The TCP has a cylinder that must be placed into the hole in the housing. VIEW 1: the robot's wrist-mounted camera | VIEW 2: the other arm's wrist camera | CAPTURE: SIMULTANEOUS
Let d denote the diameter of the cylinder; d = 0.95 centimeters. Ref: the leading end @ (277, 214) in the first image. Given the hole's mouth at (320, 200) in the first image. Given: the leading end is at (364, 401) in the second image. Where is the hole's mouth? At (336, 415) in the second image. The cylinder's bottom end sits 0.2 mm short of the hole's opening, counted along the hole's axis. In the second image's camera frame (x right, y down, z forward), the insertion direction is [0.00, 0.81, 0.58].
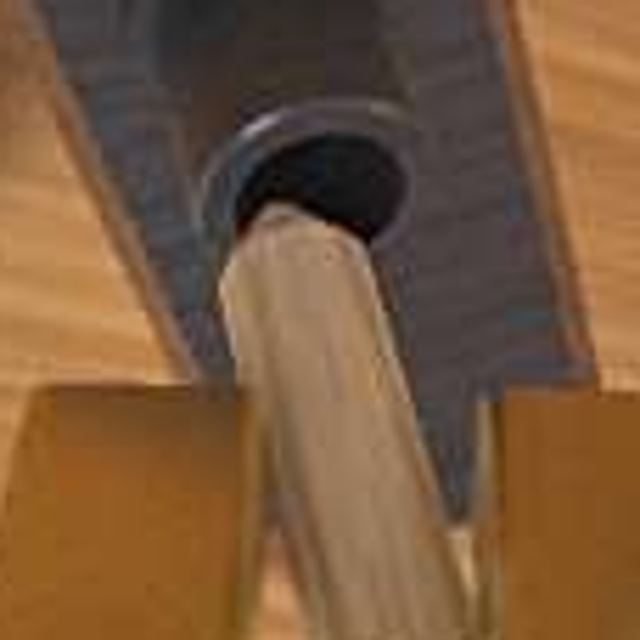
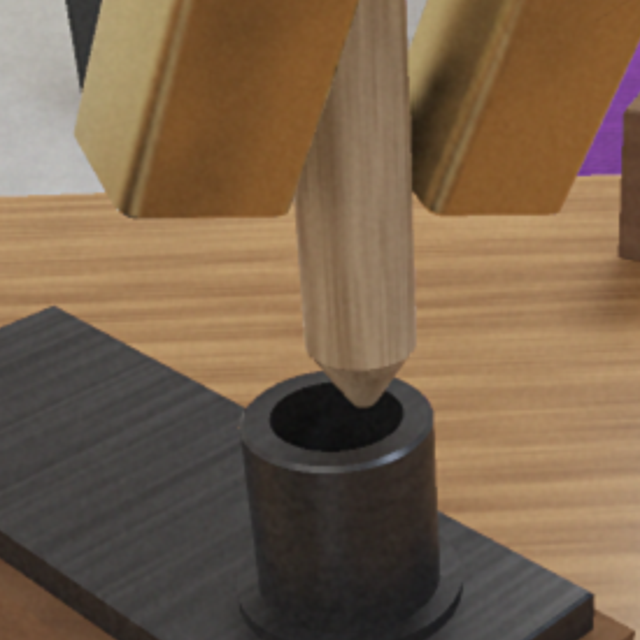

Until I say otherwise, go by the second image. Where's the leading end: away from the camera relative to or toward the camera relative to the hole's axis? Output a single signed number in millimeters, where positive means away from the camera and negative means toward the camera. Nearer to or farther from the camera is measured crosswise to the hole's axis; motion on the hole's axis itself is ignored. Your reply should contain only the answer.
1.7
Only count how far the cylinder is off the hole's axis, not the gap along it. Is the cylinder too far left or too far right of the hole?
right
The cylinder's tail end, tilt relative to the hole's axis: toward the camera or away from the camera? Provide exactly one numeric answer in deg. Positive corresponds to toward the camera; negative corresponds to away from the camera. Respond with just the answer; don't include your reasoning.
-1
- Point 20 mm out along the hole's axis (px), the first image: (398, 435)
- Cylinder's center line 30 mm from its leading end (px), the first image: (379, 595)
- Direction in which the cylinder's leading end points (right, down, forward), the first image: [-0.22, -0.67, 0.71]
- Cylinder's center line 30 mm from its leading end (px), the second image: (346, 59)
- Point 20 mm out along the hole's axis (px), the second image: (318, 198)
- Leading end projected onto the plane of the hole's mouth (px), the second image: (364, 403)
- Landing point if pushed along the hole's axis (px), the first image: (276, 212)
